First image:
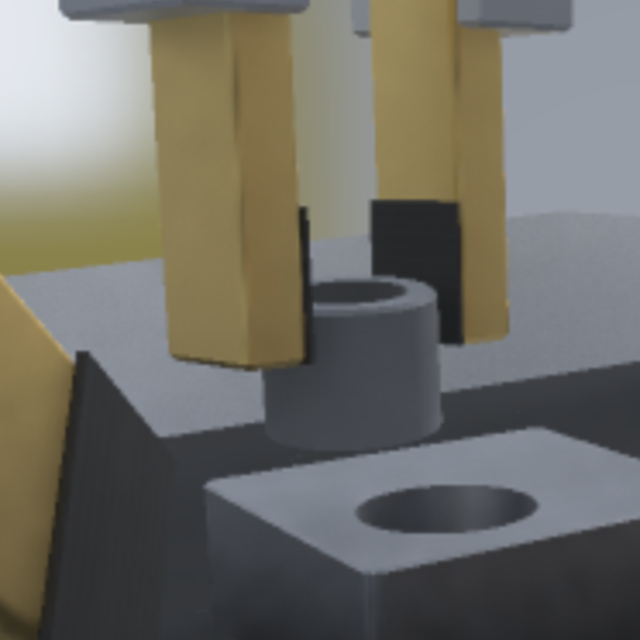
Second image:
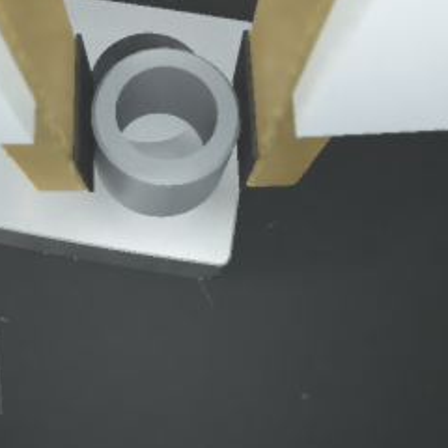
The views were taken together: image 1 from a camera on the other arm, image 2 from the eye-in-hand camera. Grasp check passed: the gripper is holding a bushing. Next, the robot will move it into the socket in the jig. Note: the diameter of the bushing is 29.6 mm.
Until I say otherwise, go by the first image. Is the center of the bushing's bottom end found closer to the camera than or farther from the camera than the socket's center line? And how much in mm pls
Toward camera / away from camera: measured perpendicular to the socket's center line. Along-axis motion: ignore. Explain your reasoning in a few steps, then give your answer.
The first image: bottom at [354, 425], socket at [447, 507]
The second image: bottom at [160, 154], socket at [148, 85]
Let g be the gap along the axis, d the offset away from the first image's camera, and s the offset to the right in the first image
s ≈ -14.9 mm
In the first image it looks 14.9 mm out along the axis: 0.96 g + 0.27 d + 0.01 s = 14.9
In the second image it looks -15.4 mm out along the axis: 0.39 g - 0.74 d + 0.54 s = -15.4
Solving: g = 11.2 mm, d = 15.9 mm
=> farther, 15.9 mm

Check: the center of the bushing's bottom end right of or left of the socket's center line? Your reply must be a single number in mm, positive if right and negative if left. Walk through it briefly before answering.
Bottom at [354, 425], socket at [447, 507]
Gap along the axis ≈ 11.1 mm
Pushed straight in, it lands at [357, 488]
Its miss has a component of 89.3 px left
Scale that way ≈ 6.0 px/mm
Offset = 89.3 / 6.0 = 14.9 mm
=> -14.9

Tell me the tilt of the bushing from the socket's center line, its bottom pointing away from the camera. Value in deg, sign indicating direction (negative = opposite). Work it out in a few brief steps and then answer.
If it were straight, the bushing would be seen about 78° from end-on
It's seen about 74° from end-on
Its top leans 78 - 74 = 4° closer to the camera, so its bottom points farther from the camera
=> 4
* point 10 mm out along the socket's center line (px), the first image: [445, 449]
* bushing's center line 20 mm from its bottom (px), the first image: [348, 311]
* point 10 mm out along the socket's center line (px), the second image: [148, 69]
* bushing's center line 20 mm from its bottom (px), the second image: [165, 118]
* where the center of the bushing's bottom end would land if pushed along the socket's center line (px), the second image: [159, 168]

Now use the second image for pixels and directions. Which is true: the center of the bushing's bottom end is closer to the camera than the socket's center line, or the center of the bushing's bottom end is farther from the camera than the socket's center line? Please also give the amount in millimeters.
closer, 21.5 mm

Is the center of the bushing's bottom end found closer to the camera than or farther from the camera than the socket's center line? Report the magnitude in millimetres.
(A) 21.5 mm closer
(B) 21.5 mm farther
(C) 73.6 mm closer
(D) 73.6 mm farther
A

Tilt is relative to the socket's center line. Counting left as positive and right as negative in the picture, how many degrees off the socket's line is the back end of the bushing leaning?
-2°
